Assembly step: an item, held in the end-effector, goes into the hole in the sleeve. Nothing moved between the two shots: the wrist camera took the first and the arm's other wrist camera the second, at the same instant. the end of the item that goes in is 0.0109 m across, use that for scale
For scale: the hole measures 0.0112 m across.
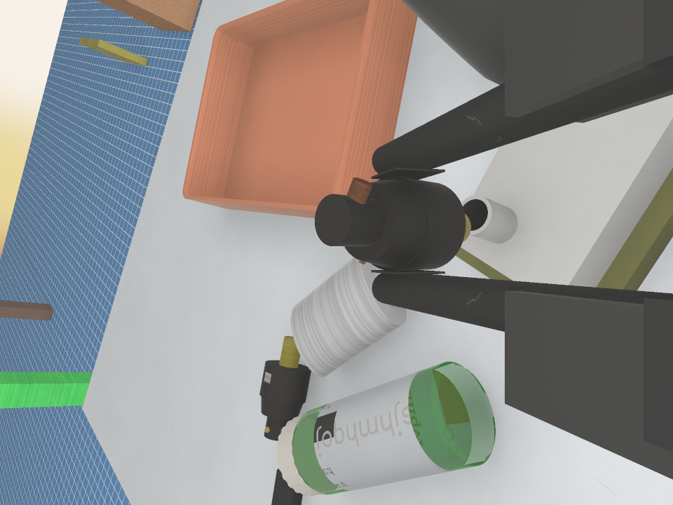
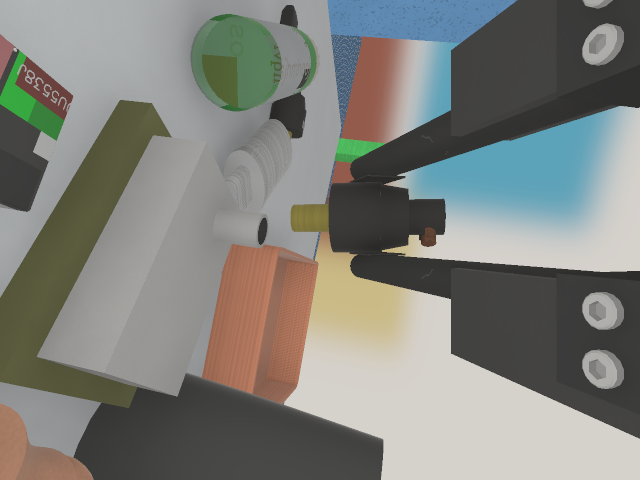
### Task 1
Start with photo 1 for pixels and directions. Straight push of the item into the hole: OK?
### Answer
No. Swing the item's rear end 8 degrees toward the top of the picture and 4 degrees away from the viewer, pivoting on its tip. Move the item 5.9 mm toward the top of the picture and 4.5 mm away from the viewer. Then push it straight in.
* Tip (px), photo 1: x=457, y=227
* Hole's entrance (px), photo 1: x=473, y=214
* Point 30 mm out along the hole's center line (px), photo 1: x=421, y=195
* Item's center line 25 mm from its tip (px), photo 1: x=409, y=224
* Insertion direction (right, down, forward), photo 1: [0.72, 0.15, 0.68]
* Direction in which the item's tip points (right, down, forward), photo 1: [0.72, 0.00, 0.69]
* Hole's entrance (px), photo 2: x=262, y=231
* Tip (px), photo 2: x=293, y=218
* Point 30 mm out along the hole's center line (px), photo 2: x=335, y=242
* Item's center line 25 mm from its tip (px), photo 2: x=357, y=217
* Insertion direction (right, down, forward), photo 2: [-0.97, -0.15, 0.17]
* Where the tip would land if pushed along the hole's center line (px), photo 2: x=263, y=213
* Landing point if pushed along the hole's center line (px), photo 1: x=477, y=234
